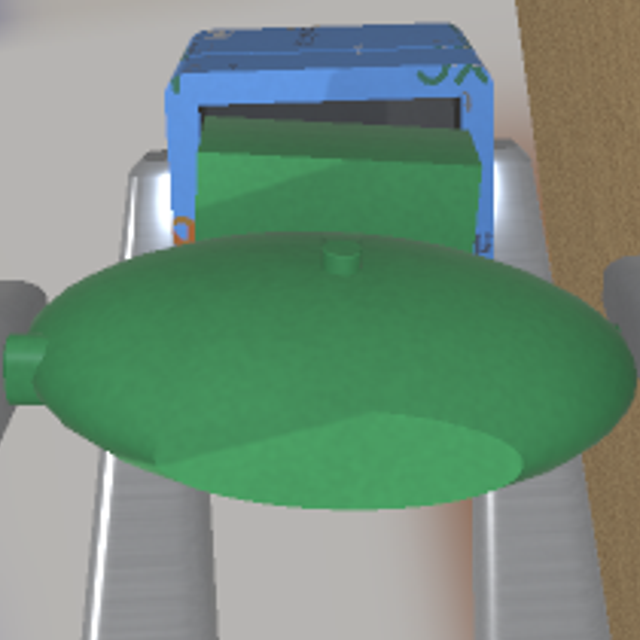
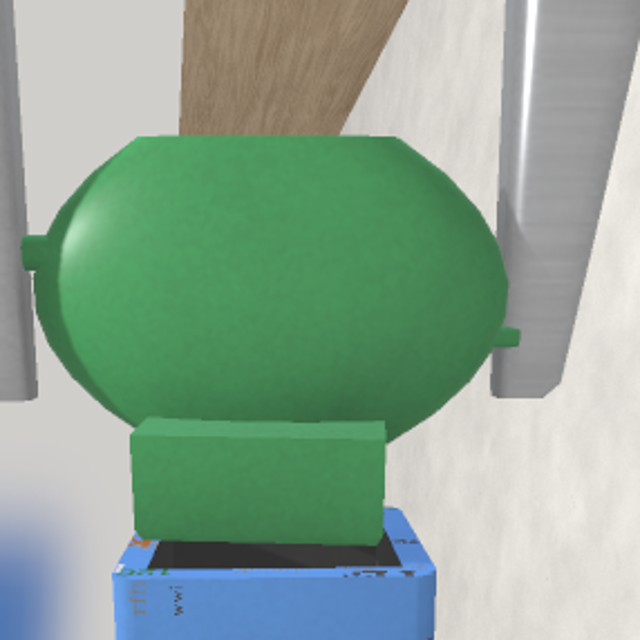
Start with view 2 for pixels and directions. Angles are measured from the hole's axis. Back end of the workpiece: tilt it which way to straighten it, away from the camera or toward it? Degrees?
Away from the camera, 5°
